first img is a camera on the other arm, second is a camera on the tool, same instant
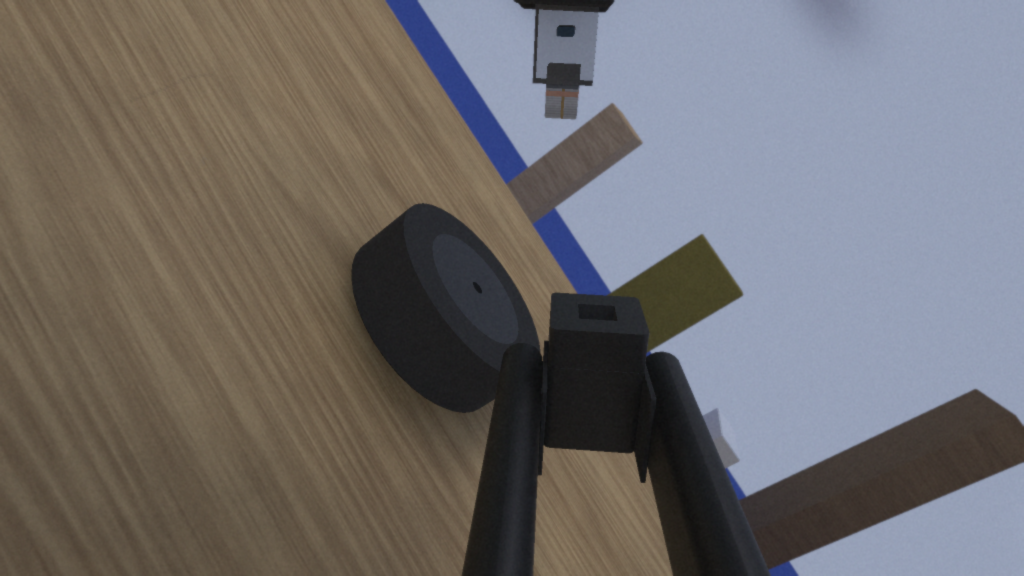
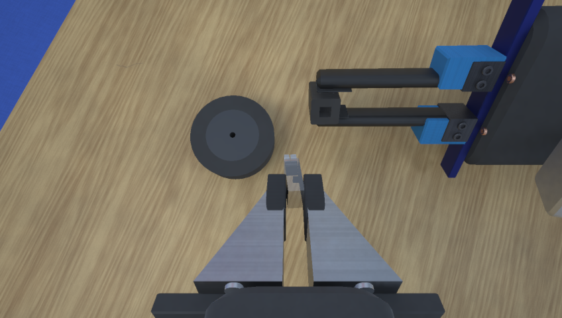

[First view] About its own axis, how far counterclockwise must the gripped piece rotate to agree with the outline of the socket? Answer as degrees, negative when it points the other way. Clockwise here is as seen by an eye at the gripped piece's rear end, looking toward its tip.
3
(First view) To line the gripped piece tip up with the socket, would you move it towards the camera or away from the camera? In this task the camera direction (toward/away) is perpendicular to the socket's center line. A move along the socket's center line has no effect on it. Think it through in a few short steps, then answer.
The first view: tip at [561, 115], socket at [597, 312]
The second view: tip at [289, 158], socket at [325, 112]
Let g be the gap along the axis, d the offset away from the first view's camera, and s the offset to the right in the first view
s ≈ -9.5 mm
In the first view it looks 37.2 mm out along the axis: 0.92 g + 0.4 d + 0.02 s = 37.2
In the second view it looks -22.4 mm across the axis (right is positive): -0.96 d + 0.28 s = -22.4
Solving: g = 31.7 mm, d = 20.6 mm
=> Towards
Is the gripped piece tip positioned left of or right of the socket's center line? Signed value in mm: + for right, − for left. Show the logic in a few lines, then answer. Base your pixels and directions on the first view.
Tip at [561, 115], socket at [597, 312]
Gap along the axis ≈ 31.9 mm
Pushed straight in, it lands at [551, 270]
Its miss has a component of 48.4 px left
Scale that way ≈ 5.1 px/mm
Offset = 48.4 / 5.1 = 9.5 mm
=> -9.5
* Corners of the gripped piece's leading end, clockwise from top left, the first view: [546, 112], [577, 113], [576, 119], [544, 118]
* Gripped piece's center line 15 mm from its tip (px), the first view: [566, 32]
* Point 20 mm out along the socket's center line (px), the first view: [607, 203]
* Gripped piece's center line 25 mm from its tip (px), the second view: [295, 194]
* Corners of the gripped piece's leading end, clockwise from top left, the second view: [284, 154], [295, 154], [295, 163], [283, 163]
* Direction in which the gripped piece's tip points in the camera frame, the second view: [-0.09, -0.64, 0.76]
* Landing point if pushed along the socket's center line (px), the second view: [289, 125]
